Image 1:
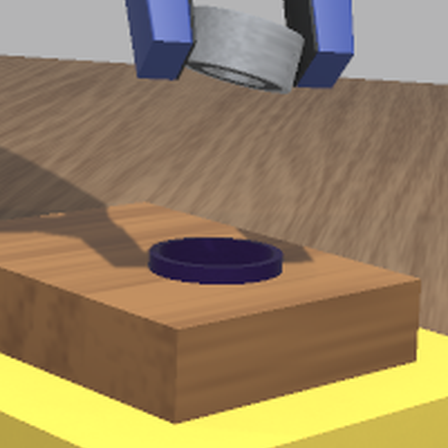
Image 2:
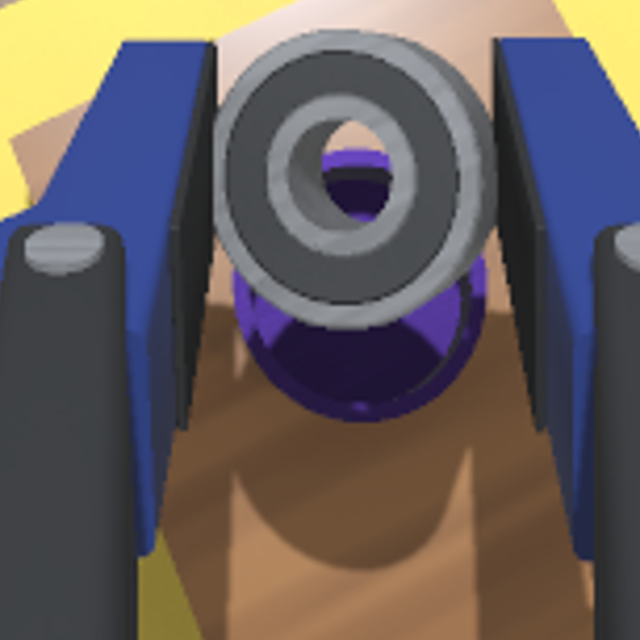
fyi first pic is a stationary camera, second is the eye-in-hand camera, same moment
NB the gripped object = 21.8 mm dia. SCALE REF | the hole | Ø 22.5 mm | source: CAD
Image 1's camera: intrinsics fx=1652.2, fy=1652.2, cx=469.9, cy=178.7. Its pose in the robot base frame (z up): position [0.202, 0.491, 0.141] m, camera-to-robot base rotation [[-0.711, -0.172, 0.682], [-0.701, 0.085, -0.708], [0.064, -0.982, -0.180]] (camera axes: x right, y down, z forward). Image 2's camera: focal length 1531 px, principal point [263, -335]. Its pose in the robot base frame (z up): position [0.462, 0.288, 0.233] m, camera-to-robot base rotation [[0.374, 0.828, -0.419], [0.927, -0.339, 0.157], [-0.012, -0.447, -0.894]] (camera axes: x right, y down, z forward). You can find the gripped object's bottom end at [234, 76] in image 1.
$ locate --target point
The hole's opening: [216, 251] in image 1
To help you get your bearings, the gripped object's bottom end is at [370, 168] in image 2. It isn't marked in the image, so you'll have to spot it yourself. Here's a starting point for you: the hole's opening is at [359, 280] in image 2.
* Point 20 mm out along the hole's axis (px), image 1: [220, 149]
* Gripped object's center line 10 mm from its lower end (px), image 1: [247, 25]
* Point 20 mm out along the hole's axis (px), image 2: [369, 261]
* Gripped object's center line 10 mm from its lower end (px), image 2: [340, 174]
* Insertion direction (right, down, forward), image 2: [0.01, 0.45, 0.89]
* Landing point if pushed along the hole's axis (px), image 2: [353, 220]
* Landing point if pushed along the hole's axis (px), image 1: [227, 258]

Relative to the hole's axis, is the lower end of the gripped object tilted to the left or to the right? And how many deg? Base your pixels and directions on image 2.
Right, 16°

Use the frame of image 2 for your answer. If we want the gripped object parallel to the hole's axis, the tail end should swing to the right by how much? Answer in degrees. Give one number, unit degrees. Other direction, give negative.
16

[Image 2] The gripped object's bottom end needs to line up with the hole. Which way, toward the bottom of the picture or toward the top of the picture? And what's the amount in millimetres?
Down, 5.7 mm

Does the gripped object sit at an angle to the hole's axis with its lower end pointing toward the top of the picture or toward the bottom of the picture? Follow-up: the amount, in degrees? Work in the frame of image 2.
Up, 10°

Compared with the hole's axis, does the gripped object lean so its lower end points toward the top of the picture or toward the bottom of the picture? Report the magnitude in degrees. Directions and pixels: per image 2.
Up, 10°

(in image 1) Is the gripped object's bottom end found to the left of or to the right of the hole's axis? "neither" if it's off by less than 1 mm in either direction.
Right

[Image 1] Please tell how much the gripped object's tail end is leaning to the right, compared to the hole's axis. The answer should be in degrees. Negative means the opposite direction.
13

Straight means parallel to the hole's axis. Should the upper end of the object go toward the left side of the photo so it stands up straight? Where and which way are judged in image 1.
Yes
